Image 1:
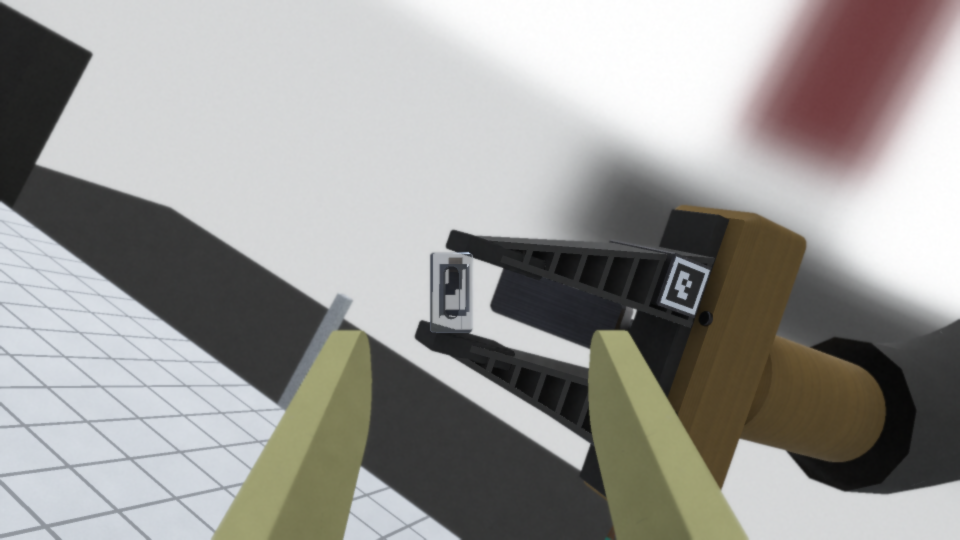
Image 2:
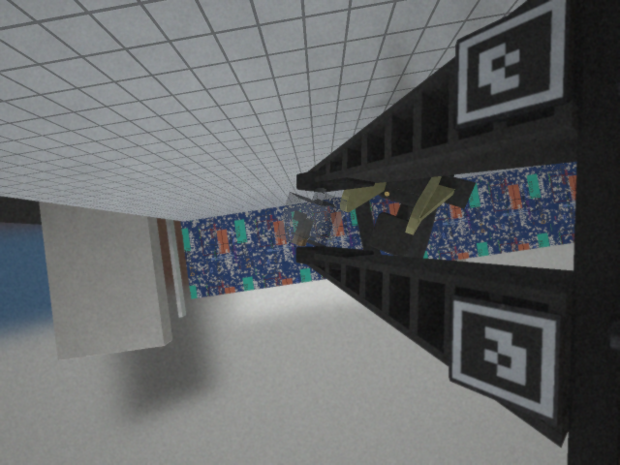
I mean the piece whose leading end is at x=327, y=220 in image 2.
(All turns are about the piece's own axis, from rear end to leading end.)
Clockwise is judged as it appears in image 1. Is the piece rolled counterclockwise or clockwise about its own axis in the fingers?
counterclockwise

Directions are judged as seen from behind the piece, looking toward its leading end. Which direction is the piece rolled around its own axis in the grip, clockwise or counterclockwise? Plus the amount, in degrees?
clockwise, 19°

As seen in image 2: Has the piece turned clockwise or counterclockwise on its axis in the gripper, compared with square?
clockwise

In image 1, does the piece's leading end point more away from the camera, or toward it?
toward
